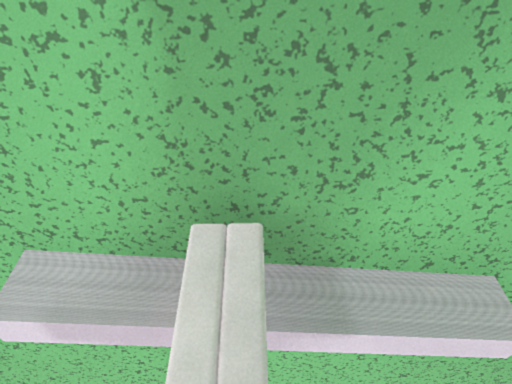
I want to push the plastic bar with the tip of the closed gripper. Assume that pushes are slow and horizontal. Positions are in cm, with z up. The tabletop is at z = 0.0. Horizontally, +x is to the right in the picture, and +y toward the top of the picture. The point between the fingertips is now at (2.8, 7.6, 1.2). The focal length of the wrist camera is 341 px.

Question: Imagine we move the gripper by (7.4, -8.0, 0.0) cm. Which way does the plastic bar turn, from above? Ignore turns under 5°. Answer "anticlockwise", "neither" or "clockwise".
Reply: clockwise

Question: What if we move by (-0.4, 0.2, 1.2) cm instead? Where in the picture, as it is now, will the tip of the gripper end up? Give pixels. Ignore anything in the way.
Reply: (215, 267)

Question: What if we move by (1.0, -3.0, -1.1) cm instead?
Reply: (256, 263)

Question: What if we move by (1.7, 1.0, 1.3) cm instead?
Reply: (279, 255)

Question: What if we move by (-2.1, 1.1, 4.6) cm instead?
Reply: (130, 370)

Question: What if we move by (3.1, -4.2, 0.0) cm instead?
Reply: (304, 299)

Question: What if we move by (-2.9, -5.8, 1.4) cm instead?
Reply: (169, 347)
